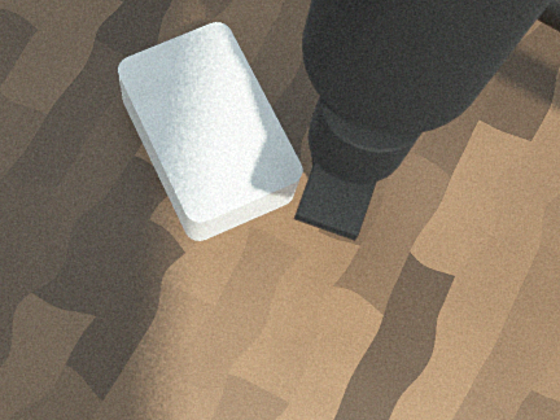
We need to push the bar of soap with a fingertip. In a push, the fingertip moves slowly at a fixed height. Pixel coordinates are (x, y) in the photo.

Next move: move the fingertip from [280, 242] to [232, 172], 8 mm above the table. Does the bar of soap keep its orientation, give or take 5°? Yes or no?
Yes
